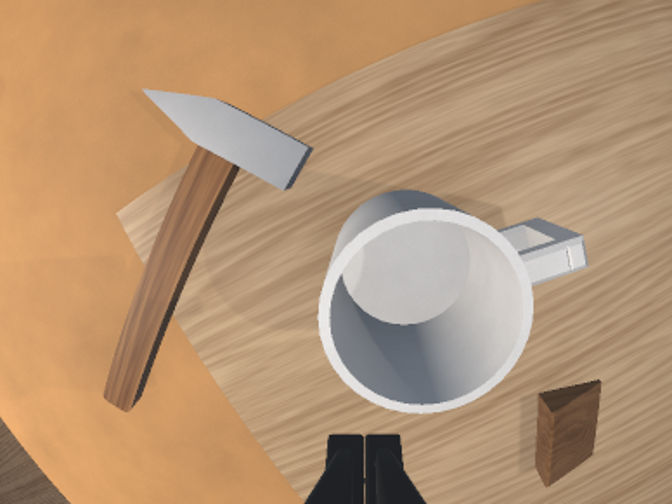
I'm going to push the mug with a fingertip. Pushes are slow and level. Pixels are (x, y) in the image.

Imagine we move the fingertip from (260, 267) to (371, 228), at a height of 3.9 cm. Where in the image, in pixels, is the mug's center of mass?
(428, 275)

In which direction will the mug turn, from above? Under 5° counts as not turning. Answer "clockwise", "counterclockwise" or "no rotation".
clockwise
